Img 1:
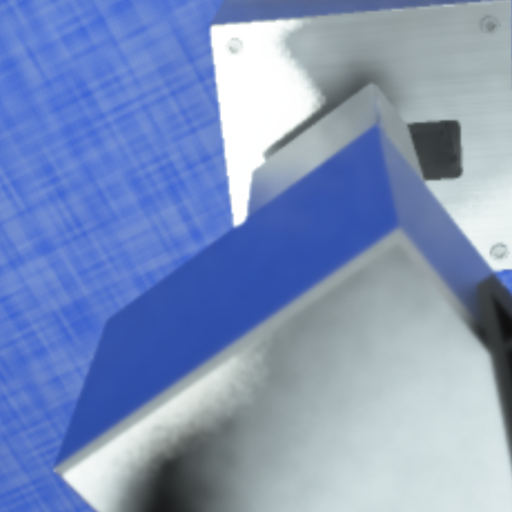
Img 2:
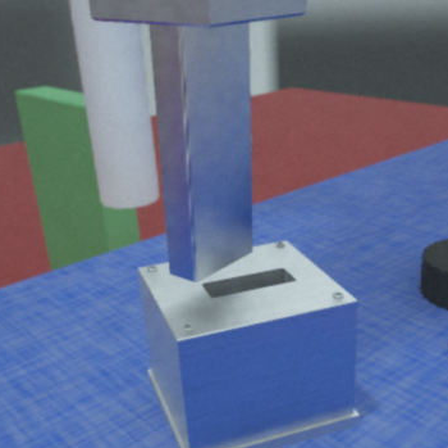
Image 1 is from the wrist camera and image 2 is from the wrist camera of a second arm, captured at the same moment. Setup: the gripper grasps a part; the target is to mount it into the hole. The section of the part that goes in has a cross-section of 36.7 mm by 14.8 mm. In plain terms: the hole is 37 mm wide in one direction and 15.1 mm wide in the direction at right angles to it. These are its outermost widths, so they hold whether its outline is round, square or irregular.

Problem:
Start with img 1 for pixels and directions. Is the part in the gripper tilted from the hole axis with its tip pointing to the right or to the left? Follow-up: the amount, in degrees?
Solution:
left, 1°

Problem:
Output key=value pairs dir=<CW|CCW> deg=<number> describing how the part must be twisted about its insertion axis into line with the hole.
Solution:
dir=CW deg=33

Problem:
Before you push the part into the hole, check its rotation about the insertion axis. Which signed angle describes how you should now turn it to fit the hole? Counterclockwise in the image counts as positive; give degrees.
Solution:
-33°

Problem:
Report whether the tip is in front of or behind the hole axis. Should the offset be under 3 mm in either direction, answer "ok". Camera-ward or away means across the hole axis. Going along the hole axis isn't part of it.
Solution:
in front

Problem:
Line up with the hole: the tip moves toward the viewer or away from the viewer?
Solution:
away

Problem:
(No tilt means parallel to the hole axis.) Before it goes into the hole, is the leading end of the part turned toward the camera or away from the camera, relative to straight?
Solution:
toward

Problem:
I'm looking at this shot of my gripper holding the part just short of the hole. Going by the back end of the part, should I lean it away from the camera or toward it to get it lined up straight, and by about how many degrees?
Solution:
Toward the camera, 2°

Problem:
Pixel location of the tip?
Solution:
[328, 151]

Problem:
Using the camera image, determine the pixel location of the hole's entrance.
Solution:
[385, 154]

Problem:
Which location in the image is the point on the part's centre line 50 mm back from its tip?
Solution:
[334, 238]

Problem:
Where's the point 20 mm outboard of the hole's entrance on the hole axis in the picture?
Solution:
[389, 182]

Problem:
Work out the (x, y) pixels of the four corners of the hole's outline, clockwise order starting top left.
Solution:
[306, 131], [459, 119], [462, 178], [312, 189]

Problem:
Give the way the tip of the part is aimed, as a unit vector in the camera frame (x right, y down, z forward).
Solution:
[0.01, -0.32, 0.95]

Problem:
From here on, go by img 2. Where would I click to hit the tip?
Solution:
[212, 261]

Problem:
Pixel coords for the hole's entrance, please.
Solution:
[249, 282]

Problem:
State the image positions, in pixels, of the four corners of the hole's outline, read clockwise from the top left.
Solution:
[200, 283], [283, 267], [297, 280], [211, 298]

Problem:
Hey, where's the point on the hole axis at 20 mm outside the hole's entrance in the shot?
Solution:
[246, 236]

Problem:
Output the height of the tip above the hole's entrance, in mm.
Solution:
9.6 mm

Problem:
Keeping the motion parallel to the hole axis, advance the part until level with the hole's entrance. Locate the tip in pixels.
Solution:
[214, 283]

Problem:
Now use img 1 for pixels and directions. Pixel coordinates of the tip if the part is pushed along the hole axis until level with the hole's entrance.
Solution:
[328, 139]

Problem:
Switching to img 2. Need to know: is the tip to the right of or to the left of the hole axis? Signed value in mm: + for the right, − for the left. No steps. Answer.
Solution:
-14.3

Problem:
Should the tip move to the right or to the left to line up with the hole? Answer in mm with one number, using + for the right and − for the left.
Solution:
14.3
